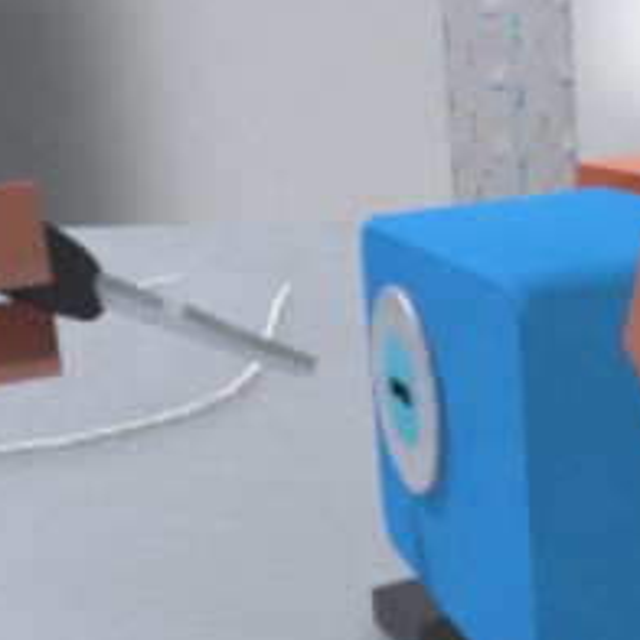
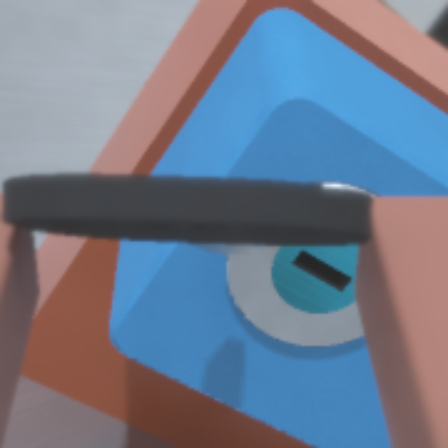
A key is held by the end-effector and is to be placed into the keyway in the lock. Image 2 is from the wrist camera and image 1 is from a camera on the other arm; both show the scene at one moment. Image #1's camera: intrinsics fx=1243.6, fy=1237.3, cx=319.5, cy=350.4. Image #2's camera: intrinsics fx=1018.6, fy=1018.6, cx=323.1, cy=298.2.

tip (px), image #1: x=316, y=368
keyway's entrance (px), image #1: x=400, y=391
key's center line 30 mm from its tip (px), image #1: x=106, y=291
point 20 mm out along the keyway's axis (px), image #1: x=240, y=416
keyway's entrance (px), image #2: x=322, y=270
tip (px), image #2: x=242, y=246
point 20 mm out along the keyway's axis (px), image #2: x=339, y=358
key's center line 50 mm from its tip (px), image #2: x=187, y=209
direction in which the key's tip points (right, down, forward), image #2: [0.00, 0.00, 1.00]
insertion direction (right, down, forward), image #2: [-0.10, -0.54, 0.83]
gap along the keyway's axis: 7.3 mm
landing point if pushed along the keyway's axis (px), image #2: x=240, y=218
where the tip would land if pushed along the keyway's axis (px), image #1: x=369, y=360
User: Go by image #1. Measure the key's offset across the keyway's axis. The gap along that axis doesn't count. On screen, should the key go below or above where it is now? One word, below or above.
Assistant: below
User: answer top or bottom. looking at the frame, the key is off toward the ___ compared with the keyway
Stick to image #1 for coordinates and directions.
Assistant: top
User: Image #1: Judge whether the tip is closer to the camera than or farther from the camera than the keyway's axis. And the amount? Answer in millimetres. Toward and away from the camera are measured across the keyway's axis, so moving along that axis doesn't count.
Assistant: farther, 13.0 mm
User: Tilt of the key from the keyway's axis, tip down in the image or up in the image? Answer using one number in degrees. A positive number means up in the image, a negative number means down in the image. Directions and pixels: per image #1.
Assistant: -29.0
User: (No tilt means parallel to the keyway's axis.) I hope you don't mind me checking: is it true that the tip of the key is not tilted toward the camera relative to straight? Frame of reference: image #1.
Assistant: No
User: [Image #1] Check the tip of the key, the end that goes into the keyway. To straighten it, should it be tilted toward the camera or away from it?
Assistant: Away from it
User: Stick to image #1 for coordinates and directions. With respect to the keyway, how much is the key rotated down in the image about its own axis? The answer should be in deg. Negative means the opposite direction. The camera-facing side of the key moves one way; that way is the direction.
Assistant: -32.2
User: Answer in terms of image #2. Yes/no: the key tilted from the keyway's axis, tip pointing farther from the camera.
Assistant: yes
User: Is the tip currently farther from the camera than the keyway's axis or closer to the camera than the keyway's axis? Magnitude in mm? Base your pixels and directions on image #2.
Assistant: closer, 9.6 mm
